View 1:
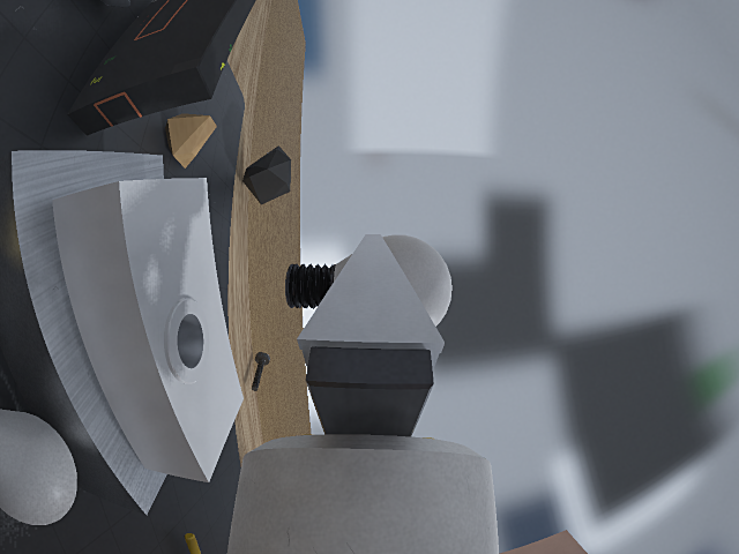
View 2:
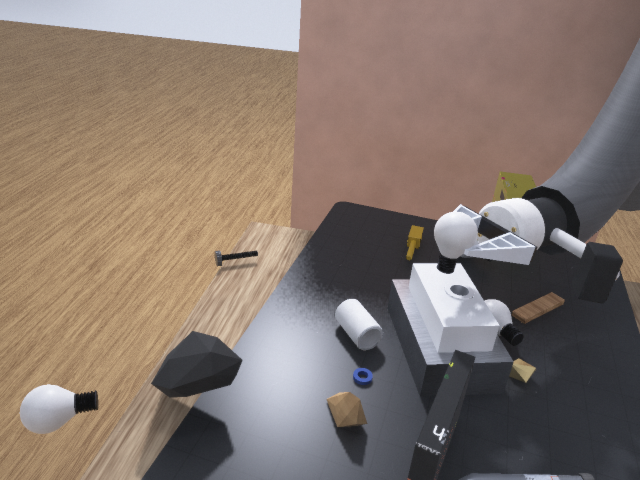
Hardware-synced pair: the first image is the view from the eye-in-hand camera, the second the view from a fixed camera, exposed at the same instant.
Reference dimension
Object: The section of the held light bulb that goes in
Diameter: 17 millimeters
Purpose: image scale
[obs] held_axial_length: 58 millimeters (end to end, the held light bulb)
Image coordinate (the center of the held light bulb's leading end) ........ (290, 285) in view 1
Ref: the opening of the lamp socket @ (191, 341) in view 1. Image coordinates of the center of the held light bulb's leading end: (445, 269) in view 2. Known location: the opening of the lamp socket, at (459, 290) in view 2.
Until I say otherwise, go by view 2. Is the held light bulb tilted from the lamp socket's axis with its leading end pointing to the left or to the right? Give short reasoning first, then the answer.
Leading end at (445, 269)
50 mm back along its center line: (458, 222)
If it were straight, that would be at (455, 223)
The difference has a component of 3.1 px to the right
At about 1.15 px/mm, that's 3.1 / 1.15 = 2.7 mm
Its tail end leans asin(2.7 / 50) = 3° that way, so its leading end points to the left
Final answer: left
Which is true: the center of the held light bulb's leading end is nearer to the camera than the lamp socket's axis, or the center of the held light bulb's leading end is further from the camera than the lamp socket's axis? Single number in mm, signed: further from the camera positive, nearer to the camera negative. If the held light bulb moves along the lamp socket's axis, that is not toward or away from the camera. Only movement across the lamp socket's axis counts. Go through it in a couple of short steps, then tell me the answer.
View 2: leading end at (445, 269), lamp socket at (459, 290)
View 1: leading end at (290, 285), lamp socket at (191, 341)
Let g be the gap along the axis, d the offset away from view 2's camera, and s the offset to the right in view 2
s ≈ -17.4 mm
In view 2 it looks 15.5 mm out along the axis: 0.84 g + 0.55 d + 0.01 s = 15.5
In view 1 it looks -20.8 mm across the axis (down is positive): 1.0 d + 0.06 s = -20.8
Solving: g = 31.6 mm, d = -19.8 mm
Final answer: -19.8
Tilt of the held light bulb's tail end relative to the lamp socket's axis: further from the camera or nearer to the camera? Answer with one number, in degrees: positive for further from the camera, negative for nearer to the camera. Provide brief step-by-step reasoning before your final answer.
If it were straight, the held light bulb would be seen about 58° from end-on
It's seen about 62° from end-on
Its tail end leans 62 - 58 = 4° further from the camera, so its leading end points nearer to the camera
Final answer: +4
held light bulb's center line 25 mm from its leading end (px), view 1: (358, 287)
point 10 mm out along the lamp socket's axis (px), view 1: (217, 342)
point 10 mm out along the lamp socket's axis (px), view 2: (461, 281)
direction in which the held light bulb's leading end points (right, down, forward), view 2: [-0.13, 0.88, 0.45]
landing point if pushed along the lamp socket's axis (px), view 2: (439, 296)
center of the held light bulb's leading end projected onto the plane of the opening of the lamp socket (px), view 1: (213, 288)
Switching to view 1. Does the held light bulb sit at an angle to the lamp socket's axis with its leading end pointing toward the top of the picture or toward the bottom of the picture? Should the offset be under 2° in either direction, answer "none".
up
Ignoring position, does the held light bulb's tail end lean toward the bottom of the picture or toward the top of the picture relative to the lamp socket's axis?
down
